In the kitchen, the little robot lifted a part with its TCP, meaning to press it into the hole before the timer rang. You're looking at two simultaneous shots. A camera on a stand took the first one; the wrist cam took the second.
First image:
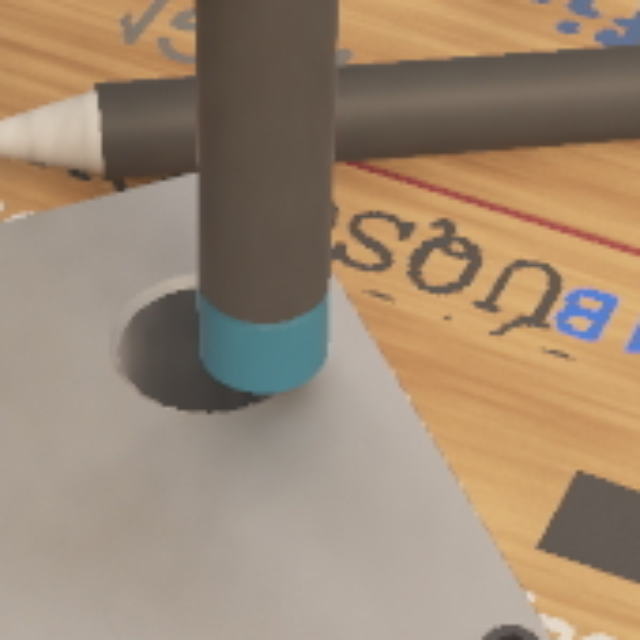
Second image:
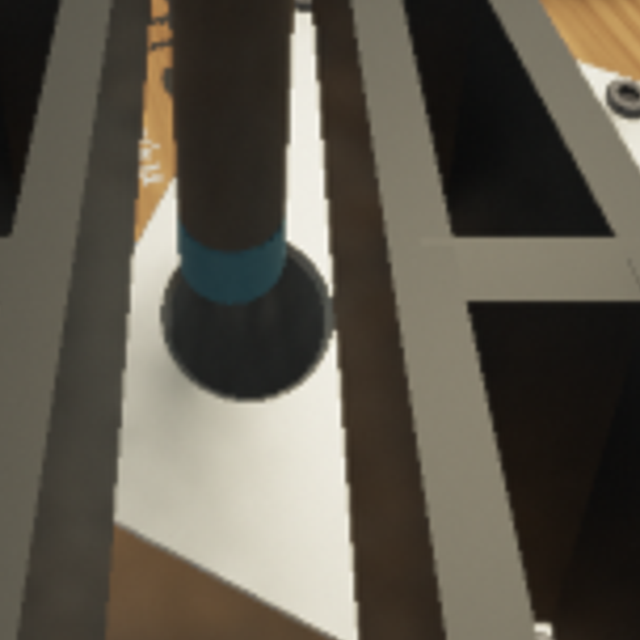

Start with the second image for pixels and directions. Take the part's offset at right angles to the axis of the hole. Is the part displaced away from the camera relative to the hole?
Yes
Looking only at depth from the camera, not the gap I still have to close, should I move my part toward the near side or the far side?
Toward the near side.
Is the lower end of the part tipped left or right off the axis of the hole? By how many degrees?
1 deg right
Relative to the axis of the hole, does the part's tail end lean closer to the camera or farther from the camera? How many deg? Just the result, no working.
0 deg
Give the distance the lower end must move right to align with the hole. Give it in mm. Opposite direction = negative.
2
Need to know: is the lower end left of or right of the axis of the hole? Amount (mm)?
2 mm left
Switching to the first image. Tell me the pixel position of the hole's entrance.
x=208, y=341
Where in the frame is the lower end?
x=263, y=353
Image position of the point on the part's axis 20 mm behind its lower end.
x=264, y=223
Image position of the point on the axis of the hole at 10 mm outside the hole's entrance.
x=207, y=278
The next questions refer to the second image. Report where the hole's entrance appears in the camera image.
x=247, y=311
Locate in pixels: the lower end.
x=231, y=256
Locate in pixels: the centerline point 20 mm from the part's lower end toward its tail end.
x=231, y=158
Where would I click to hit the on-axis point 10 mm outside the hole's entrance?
x=248, y=263
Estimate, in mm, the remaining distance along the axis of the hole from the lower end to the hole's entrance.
1 mm
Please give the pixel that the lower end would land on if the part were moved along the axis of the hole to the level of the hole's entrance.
x=231, y=262
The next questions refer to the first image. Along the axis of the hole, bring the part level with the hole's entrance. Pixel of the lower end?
x=263, y=361
